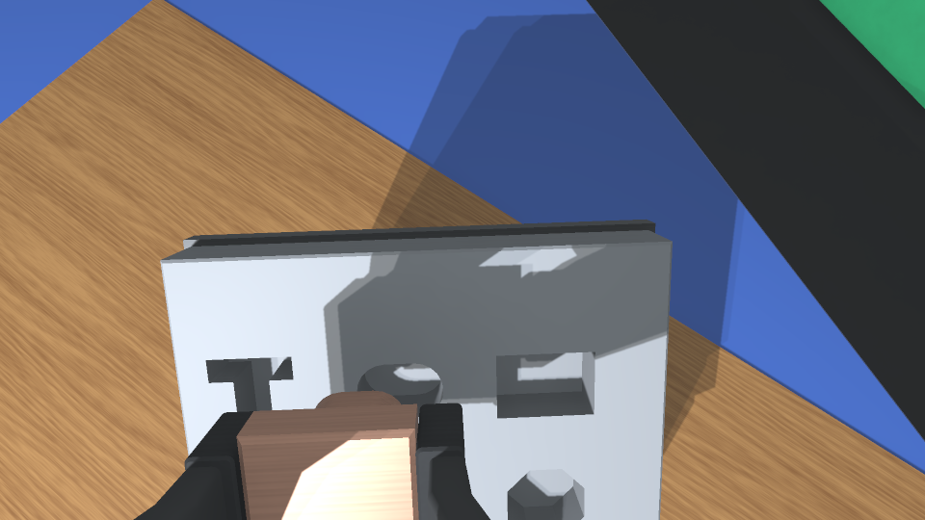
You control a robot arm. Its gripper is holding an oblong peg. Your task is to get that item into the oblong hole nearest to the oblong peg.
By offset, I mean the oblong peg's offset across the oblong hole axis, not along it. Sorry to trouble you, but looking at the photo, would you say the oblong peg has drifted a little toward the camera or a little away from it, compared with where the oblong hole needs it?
away

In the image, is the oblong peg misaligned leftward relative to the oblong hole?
Yes
